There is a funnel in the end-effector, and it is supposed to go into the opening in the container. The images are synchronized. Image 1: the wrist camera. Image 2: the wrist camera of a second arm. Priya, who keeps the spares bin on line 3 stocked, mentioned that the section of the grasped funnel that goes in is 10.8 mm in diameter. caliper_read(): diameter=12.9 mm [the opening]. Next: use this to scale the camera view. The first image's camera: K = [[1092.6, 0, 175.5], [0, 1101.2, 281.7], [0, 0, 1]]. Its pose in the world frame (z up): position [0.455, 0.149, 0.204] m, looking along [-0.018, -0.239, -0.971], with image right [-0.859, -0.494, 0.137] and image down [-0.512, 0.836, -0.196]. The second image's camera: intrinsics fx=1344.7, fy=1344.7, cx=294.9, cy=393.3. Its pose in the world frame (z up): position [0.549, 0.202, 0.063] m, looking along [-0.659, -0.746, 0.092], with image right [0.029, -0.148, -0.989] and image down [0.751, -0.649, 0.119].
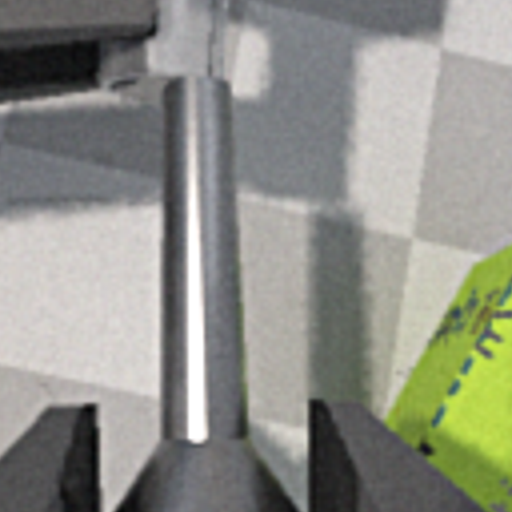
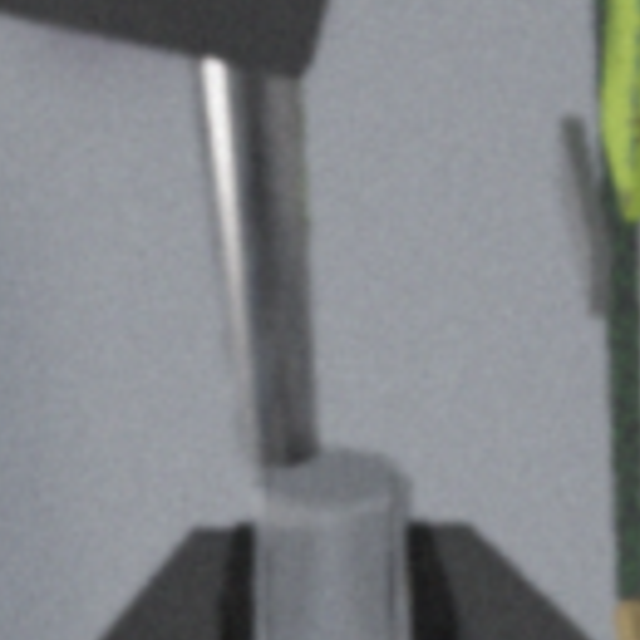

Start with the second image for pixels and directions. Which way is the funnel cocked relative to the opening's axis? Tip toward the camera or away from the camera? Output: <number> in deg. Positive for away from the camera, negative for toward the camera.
-4

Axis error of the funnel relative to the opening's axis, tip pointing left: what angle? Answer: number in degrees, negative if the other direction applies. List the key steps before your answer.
Tip at (277, 453)
30 mm back along its center line: (253, 159)
If it were straight, that would be at (274, 162)
The difference has a component of 21.7 px left
At about 10.53 px/mm, that's 21.7 / 10.53 = 2.1 mm
Its rear end leans asin(2.1 / 30) = 4° that way, so its tip points right
Answer: -4

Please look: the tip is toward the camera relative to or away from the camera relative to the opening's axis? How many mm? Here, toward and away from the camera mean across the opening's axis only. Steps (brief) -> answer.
The second image: tip at (277, 453), opening at (330, 475)
The first image: tip at (197, 87), opening at (160, 90)
Let g be the gap along the axis, d the offset away from the second image's camera, and s the offset to the right in the second image
s ≈ -5.3 mm
In the second image it looks 2.2 mm out along the axis: 0.91 g + 0.42 d + 0.01 s = 2.2
In the first image it looks 4.6 mm across the axis (right is positive): 1.0 d - 0.06 s = 4.6
Solving: g = 0.5 mm, d = 4.3 mm
Answer: Away, 4.3 mm
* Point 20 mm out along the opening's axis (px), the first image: (151, 246)
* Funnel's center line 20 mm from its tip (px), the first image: (200, 248)
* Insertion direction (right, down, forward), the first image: [0.06, -1.00, 0.07]
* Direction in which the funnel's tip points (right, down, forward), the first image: [-0.02, -0.99, 0.13]
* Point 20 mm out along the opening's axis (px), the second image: (331, 282)
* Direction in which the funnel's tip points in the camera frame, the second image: [0.07, 0.95, 0.30]
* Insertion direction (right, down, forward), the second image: [0.01, 0.93, 0.36]
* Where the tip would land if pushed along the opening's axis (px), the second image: (277, 458)
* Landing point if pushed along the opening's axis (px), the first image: (197, 82)

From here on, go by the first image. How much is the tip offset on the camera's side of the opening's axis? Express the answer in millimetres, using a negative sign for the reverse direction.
5.0

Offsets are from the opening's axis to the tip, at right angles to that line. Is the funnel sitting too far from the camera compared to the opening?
No
